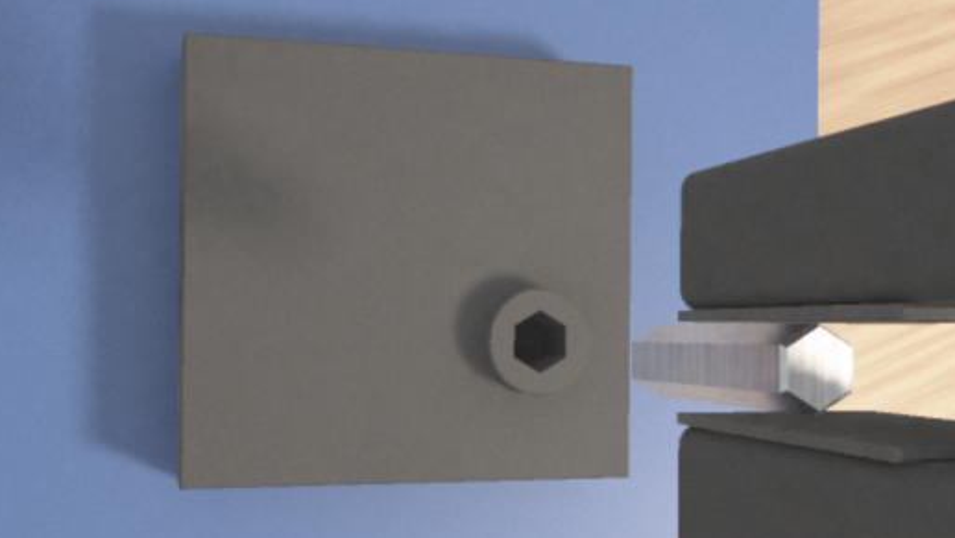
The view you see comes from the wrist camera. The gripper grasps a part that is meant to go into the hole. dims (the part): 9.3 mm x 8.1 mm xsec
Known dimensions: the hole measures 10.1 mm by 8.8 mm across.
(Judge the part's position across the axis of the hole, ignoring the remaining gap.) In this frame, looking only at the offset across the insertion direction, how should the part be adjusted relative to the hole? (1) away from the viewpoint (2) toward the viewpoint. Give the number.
2
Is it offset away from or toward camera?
Away
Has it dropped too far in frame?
Yes
